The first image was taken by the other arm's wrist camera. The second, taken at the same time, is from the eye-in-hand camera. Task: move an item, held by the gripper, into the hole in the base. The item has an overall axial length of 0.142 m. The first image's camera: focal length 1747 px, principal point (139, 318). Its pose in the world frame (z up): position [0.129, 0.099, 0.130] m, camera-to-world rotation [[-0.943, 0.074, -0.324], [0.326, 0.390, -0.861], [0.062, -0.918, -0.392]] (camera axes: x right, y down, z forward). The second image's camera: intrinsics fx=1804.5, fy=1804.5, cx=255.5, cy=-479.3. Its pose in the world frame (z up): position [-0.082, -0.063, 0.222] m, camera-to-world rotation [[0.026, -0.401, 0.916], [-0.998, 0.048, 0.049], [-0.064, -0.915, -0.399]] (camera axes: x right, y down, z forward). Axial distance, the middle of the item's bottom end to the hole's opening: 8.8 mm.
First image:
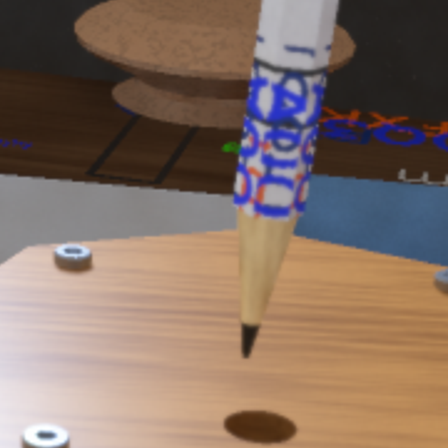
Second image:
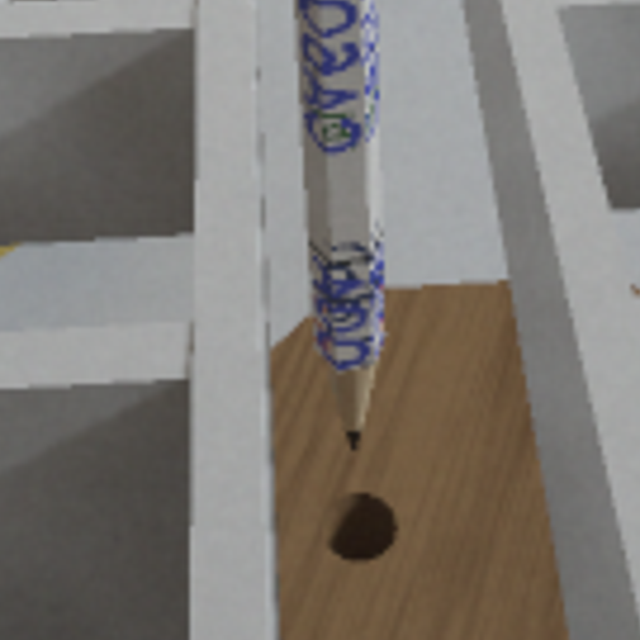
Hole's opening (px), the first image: (260, 426)
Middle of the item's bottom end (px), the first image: (245, 357)
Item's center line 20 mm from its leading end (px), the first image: (272, 181)
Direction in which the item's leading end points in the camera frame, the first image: [-0.12, 0.93, 0.36]
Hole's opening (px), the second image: (359, 526)
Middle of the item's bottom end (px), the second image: (353, 448)
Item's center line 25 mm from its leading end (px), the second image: (347, 287)
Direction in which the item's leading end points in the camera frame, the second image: [0.05, 0.89, 0.46]
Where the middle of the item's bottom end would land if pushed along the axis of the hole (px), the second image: (357, 504)
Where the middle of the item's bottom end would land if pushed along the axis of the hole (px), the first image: (238, 429)
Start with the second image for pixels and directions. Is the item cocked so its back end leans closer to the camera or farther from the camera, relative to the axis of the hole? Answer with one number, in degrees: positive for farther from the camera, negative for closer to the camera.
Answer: -4
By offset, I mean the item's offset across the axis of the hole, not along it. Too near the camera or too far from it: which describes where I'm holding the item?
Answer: Too far from it.
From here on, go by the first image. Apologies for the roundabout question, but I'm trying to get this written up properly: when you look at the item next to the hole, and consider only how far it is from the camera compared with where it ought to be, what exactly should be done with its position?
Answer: Move it farther from the camera
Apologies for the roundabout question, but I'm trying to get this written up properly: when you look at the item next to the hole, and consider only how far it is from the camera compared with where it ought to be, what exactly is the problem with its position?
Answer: It's too close to the camera
